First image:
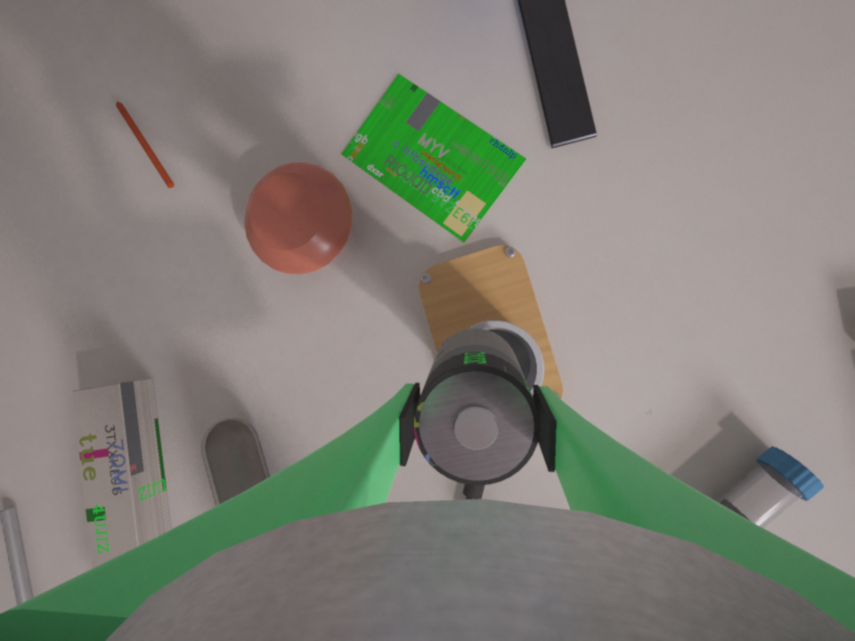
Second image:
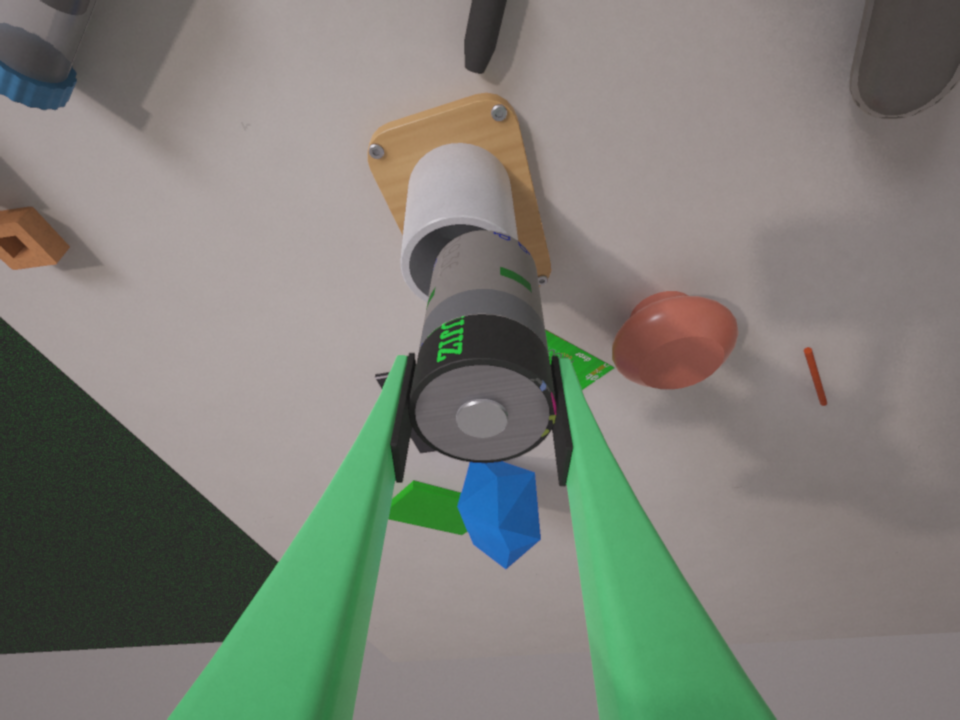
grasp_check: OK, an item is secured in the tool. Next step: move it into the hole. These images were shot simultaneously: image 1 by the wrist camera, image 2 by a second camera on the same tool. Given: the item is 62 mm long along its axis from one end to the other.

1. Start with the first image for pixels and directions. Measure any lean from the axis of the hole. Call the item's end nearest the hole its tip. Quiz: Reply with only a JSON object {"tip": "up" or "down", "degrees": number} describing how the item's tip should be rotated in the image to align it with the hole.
{"tip": "down", "degrees": 10}

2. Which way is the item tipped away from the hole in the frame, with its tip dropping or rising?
rising

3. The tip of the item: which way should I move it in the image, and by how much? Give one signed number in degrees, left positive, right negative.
-3°

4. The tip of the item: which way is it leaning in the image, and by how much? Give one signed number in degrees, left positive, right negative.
3°

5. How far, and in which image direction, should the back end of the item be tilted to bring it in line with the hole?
3° to the left

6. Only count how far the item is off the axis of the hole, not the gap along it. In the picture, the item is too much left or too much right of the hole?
Too much left

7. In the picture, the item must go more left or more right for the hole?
More right

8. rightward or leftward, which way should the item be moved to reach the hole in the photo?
rightward
